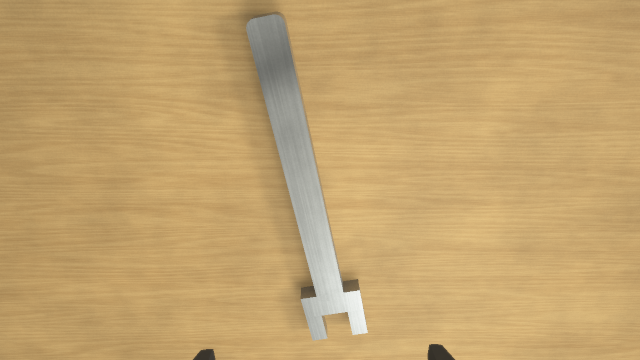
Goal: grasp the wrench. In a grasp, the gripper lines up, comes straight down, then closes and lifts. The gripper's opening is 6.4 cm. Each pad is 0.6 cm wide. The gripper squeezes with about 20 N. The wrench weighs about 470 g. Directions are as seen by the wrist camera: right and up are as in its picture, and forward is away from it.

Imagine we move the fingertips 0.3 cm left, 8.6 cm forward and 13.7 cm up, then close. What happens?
A finger hits the wrench on the way in.
